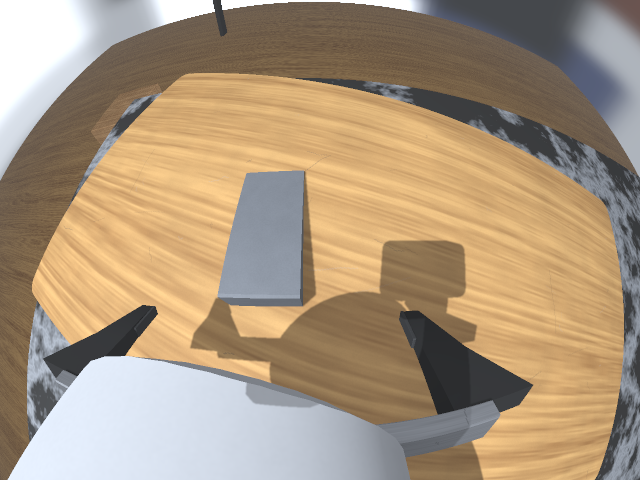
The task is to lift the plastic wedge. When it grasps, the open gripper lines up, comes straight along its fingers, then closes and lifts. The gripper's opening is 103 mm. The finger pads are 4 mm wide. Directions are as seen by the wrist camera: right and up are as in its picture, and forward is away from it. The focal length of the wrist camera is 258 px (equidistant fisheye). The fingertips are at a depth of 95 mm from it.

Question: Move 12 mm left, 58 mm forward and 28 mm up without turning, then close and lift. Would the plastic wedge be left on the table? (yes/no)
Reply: no

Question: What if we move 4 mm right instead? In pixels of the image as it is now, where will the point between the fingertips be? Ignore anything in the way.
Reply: (277, 318)

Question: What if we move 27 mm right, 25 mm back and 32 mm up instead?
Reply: (345, 231)
